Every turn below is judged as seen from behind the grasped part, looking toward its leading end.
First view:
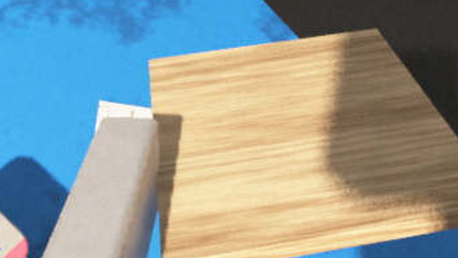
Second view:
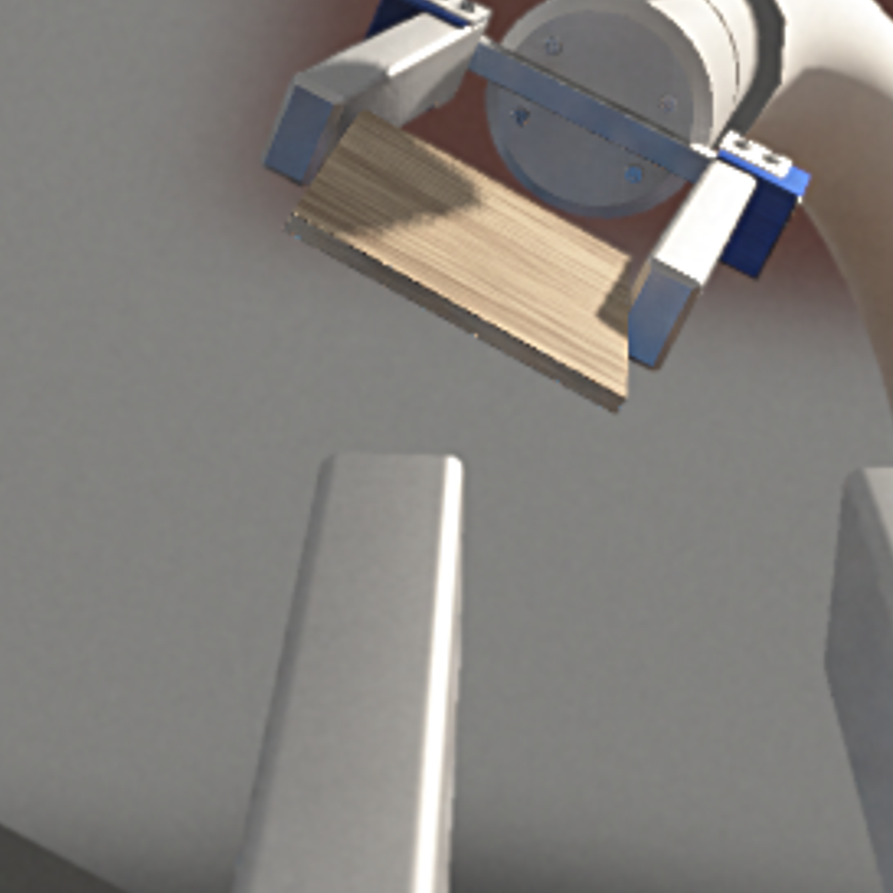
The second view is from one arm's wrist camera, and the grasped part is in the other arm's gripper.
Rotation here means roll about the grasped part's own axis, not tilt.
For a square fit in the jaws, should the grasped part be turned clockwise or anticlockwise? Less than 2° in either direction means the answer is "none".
Clockwise

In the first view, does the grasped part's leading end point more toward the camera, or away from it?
Away
